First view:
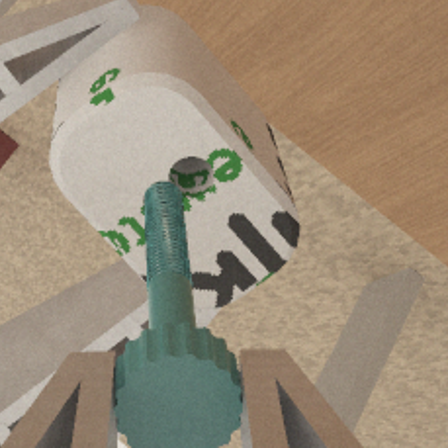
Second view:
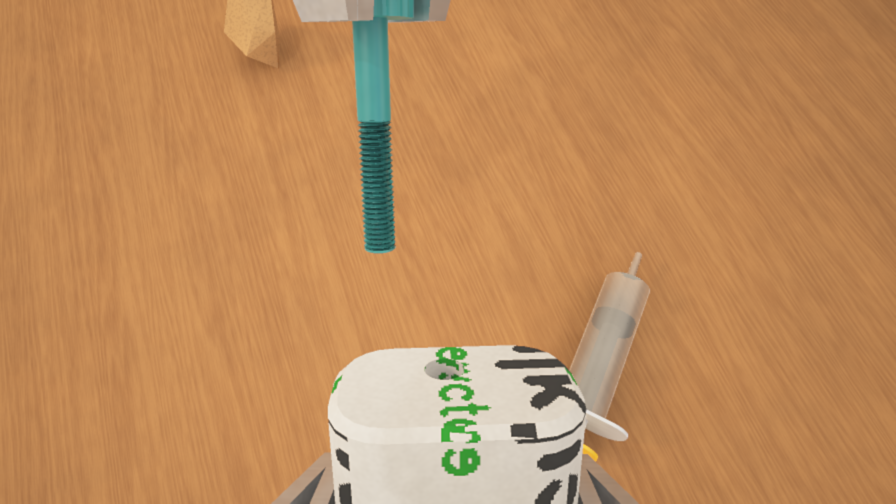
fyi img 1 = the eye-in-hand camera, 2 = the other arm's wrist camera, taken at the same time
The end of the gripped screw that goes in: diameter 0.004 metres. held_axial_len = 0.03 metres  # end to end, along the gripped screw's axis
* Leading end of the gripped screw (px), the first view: (163,197)
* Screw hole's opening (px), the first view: (191,177)
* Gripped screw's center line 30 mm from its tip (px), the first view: (178,405)
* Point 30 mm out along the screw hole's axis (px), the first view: (214,339)
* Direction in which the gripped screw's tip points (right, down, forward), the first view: [-0.02, -0.29, 0.96]
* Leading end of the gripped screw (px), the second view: (380,248)
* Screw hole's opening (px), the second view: (444,368)
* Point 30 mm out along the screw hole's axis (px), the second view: (443,143)
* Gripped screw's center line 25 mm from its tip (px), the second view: (370,34)
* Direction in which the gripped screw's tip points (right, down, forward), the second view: [0.00, 0.94, 0.33]
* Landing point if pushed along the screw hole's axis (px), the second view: (385,366)
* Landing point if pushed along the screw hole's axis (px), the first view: (156,123)
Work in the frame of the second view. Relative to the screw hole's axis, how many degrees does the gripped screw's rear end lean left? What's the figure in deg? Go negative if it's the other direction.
0
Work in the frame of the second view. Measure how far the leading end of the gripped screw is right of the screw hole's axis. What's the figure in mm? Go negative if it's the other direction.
-7.9
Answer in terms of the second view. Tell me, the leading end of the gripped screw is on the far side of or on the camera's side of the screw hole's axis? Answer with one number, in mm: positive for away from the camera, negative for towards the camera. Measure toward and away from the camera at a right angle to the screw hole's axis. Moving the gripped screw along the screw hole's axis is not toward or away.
1.2
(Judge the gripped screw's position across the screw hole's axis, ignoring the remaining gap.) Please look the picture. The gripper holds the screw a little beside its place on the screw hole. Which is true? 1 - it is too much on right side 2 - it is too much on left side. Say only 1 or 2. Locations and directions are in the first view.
2
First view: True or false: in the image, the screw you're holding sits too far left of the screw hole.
True
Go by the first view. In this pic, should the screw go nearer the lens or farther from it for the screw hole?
Farther
